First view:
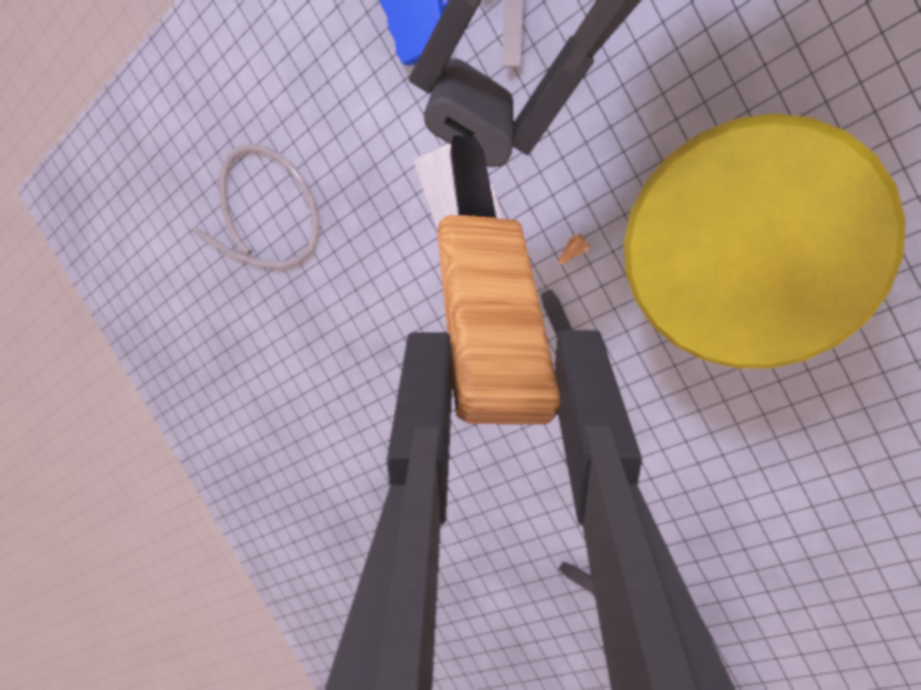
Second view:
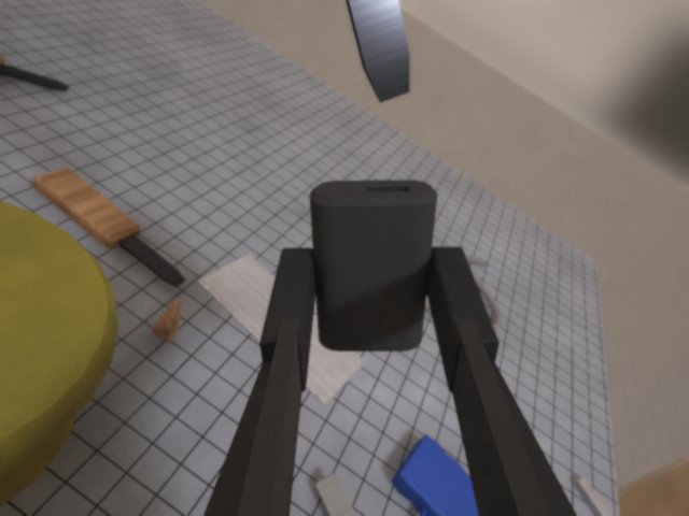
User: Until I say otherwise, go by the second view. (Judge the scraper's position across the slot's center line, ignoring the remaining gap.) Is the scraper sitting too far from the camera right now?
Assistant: No
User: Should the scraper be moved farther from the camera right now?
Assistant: Yes
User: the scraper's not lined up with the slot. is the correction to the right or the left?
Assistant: to the left
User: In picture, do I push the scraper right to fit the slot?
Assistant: No
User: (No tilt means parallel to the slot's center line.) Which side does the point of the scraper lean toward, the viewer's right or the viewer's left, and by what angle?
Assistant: The viewer's right, 16°
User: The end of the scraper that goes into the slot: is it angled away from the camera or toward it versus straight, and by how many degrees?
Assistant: Toward the camera, 6°
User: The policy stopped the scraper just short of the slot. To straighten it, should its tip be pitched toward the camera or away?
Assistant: Its tip should be pitched away from the camera.
